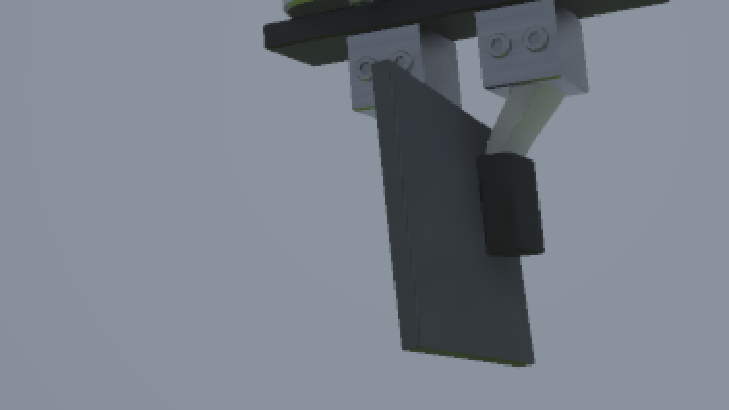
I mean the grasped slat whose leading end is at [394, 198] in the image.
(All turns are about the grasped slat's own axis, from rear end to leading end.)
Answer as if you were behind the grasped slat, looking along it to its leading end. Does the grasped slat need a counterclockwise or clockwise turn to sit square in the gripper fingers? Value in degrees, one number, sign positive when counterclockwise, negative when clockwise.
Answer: +4

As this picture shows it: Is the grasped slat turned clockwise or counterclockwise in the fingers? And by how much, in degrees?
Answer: 4° counterclockwise

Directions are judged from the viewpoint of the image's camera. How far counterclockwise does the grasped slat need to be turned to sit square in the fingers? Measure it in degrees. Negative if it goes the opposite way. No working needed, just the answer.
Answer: -4

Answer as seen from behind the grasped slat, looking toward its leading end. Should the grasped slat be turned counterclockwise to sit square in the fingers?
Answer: yes
